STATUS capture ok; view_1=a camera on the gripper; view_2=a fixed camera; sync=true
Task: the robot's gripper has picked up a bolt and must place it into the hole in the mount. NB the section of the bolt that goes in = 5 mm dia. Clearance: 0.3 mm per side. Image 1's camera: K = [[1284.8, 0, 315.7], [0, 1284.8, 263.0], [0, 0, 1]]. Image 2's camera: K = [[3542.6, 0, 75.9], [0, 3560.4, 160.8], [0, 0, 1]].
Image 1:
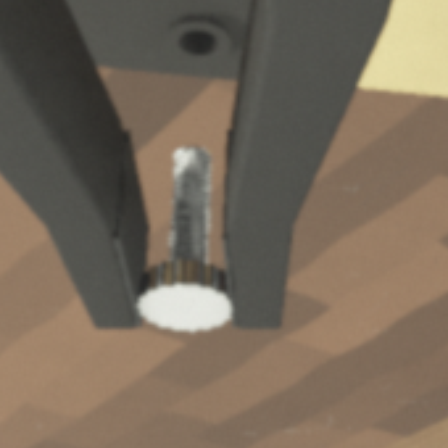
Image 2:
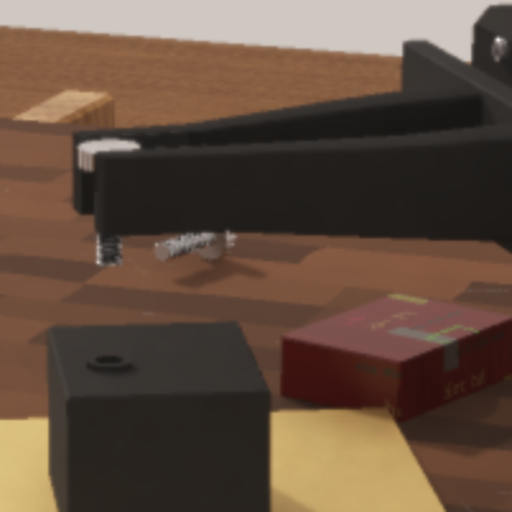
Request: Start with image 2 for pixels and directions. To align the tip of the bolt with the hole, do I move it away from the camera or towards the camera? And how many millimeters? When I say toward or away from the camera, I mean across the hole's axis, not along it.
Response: Away, 0.2 mm
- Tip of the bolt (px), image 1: (193, 156)
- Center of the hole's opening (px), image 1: (198, 42)
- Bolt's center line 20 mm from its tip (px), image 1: (186, 286)
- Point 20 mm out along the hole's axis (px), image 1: (191, 159)
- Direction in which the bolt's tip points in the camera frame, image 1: [-0.01, -0.86, 0.50]
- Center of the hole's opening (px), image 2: (109, 359)
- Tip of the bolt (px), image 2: (109, 263)
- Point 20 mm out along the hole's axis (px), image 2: (109, 260)
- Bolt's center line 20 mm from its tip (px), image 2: (109, 162)
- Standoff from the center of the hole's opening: 19.4 mm
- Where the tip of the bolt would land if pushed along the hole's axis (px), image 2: (109, 360)
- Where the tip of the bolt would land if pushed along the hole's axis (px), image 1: (200, 43)
